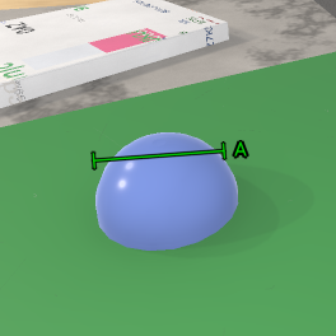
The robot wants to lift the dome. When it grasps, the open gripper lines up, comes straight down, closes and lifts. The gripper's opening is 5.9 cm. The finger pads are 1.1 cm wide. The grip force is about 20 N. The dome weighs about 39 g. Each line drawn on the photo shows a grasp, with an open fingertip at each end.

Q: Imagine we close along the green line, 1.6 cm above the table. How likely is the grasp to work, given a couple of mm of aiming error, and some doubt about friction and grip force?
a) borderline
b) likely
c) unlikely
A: c
